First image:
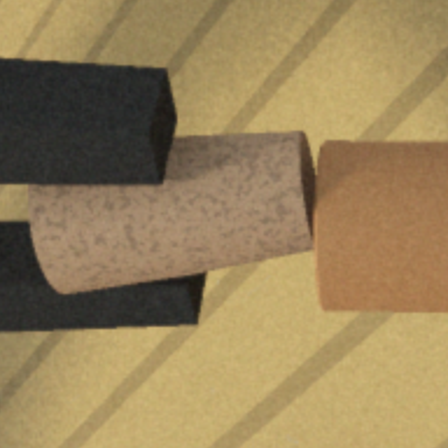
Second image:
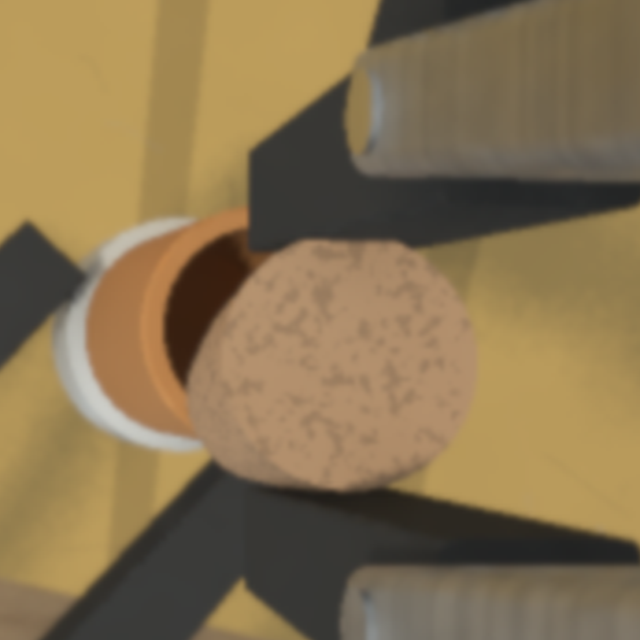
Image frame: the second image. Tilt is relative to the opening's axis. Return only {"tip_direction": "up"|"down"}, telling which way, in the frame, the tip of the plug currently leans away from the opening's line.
{"tip_direction": "down"}
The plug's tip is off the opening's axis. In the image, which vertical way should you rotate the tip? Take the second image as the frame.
Up
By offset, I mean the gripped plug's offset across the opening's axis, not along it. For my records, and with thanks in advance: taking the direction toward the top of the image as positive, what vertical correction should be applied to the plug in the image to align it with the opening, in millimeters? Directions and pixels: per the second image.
+5.7 mm
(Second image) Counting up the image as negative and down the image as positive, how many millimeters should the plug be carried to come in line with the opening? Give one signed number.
-5.7 mm
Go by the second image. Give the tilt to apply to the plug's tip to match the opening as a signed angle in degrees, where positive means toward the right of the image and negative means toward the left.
-5°
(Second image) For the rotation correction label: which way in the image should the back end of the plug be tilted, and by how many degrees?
Right, 5°
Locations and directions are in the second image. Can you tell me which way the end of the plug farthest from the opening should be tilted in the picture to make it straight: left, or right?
Right
